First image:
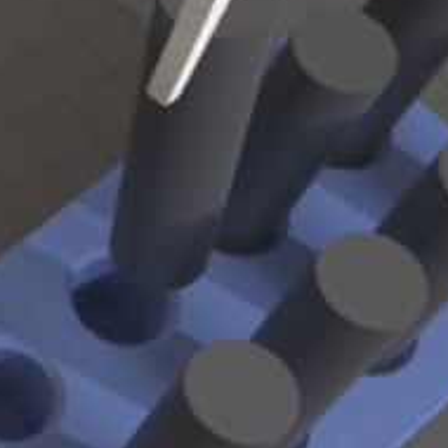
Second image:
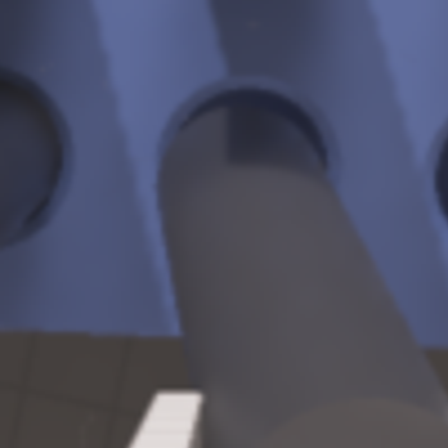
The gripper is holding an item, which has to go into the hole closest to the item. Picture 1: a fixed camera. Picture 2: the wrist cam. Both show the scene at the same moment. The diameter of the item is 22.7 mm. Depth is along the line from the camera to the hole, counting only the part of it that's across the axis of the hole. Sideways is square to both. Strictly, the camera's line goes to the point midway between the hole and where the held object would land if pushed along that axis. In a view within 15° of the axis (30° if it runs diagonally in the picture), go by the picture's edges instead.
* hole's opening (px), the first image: [123, 296]
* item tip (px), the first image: [159, 248]
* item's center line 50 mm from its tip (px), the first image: [186, 132]
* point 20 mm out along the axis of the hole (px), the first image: [148, 258]
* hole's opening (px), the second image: [248, 169]
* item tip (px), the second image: [238, 187]
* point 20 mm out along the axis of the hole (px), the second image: [245, 186]
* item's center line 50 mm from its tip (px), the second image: [283, 314]
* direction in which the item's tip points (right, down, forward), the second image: [-0.19, -0.30, 0.94]
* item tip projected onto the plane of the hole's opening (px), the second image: [243, 165]
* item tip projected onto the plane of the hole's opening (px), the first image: [127, 296]
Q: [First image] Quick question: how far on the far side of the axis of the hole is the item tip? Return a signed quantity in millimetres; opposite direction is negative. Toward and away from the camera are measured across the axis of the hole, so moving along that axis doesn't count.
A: 0.6
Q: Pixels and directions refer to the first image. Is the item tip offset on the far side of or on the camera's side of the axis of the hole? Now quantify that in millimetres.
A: far side, 0.6 mm
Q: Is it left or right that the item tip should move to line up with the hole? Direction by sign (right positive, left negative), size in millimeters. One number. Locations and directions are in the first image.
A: -0.7
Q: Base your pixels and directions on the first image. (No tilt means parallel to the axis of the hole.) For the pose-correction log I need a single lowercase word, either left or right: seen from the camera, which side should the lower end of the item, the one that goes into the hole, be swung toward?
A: left
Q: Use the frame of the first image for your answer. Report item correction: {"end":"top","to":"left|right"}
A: {"end":"top","to":"right"}
